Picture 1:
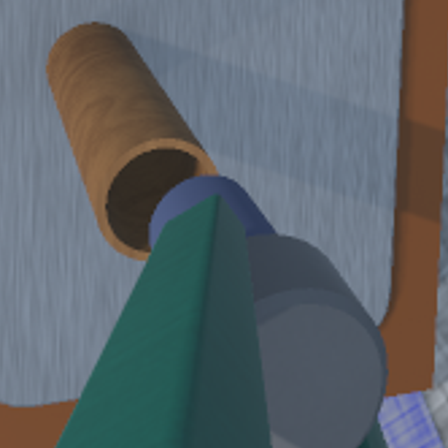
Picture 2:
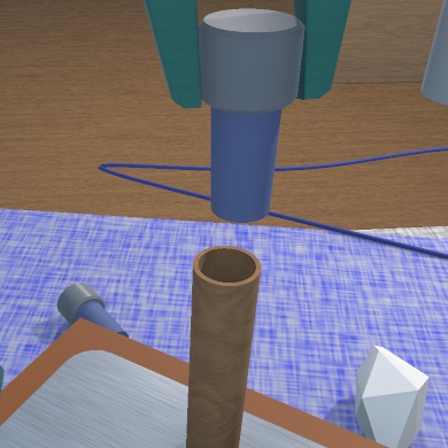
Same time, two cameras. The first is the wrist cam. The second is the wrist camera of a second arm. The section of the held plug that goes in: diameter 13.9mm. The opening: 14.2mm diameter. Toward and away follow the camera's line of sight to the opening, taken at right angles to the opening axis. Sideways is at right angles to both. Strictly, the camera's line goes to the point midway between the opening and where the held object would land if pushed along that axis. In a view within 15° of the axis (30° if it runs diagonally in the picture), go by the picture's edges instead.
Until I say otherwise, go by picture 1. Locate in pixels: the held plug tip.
(203, 226)
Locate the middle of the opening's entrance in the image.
(160, 200)
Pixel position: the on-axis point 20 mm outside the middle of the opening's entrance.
(189, 258)
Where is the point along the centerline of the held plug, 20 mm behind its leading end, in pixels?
(242, 302)
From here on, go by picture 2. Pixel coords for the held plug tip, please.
(240, 207)
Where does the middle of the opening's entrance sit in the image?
(227, 264)
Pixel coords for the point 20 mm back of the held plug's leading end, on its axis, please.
(245, 120)
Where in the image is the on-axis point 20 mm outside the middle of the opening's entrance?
(232, 192)
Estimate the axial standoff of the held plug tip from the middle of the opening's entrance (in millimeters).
18.0 mm
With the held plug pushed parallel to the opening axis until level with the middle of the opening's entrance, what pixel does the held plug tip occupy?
(234, 272)
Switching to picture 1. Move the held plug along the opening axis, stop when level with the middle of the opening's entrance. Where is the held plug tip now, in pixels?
(175, 177)
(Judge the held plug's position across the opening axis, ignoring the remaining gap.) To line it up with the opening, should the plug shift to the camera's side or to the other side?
the other side
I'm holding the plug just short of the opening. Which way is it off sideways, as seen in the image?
Right.
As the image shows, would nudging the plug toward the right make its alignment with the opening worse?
Yes
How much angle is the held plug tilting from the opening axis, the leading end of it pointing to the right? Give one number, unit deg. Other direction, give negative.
0.9
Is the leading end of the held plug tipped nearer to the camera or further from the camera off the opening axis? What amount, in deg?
Nearer, 1.5°
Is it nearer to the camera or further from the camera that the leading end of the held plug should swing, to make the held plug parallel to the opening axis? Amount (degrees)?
Further, 1.5°
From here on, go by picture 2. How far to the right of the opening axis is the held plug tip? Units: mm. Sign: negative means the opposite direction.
1.9
